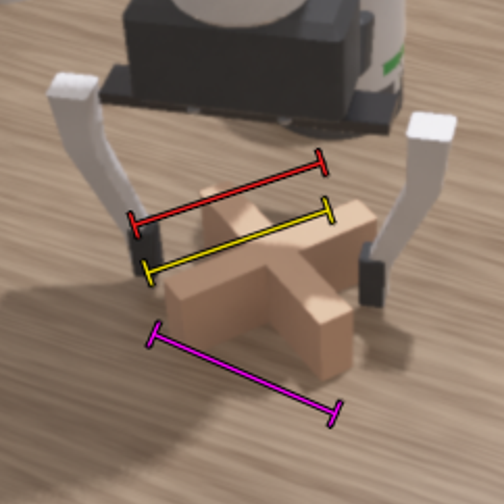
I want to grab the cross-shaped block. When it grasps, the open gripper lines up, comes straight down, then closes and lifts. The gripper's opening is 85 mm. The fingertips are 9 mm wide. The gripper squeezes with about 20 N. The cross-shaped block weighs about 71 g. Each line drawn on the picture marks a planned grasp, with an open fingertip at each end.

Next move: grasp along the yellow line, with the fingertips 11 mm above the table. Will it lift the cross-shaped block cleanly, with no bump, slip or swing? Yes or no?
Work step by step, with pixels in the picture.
Open fingertips: [147, 272] and [328, 210]
Way in: clear.
The fingers overlap it by 21 mm from their tips.
Width at the pads: 14 mm
Once gripped, the pads press on it head-on.
Weight: about 71 g
Center of mass: [273, 277], 33 mm horizontally from the middle of where it's gripped
The pads can hold that.
Answer: Yes
